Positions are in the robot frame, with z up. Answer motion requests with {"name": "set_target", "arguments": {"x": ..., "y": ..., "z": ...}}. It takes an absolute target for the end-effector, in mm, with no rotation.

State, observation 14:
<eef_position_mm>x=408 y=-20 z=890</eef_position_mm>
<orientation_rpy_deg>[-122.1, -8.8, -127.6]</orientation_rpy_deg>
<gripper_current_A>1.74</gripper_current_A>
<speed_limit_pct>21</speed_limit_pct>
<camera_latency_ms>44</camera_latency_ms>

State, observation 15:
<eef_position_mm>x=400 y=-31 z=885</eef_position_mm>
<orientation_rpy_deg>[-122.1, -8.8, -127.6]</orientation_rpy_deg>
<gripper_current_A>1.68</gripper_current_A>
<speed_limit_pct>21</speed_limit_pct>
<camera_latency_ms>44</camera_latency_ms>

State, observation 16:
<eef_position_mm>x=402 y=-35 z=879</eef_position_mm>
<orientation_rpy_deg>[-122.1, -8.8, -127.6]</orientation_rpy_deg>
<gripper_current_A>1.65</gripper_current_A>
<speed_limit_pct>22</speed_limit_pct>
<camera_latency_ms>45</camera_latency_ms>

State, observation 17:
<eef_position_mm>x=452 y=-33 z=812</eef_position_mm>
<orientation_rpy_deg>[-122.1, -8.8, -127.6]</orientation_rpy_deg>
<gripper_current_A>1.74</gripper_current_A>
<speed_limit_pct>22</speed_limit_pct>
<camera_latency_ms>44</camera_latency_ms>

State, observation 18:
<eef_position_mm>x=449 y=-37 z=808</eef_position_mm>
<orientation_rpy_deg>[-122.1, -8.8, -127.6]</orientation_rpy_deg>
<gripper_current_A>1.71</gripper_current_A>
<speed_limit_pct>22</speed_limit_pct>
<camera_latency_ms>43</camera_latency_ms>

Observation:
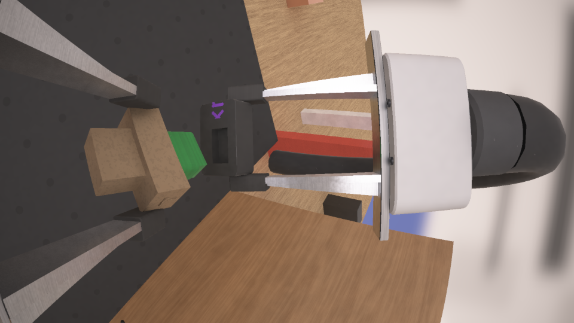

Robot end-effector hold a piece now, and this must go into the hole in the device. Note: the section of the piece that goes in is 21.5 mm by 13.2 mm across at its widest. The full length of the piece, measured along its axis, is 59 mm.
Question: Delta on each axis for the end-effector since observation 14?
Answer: x=41 y=-17 z=-82
